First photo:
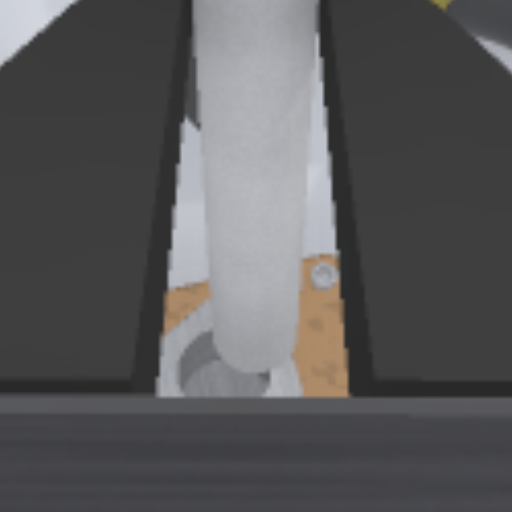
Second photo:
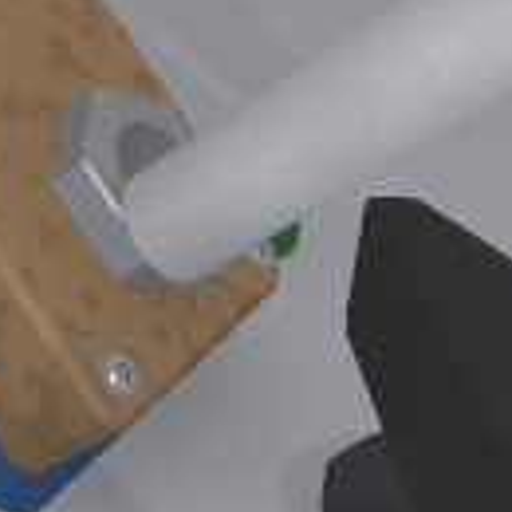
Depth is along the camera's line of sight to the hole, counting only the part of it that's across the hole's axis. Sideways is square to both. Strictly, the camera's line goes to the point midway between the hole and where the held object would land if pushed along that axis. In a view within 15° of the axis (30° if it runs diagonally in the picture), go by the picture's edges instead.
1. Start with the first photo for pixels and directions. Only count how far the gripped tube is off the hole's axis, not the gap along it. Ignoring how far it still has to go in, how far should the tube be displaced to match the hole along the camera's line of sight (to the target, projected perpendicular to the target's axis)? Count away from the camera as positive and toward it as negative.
-6 mm

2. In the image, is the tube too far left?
No

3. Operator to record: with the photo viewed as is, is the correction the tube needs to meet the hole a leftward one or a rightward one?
Leftward

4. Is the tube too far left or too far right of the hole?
right
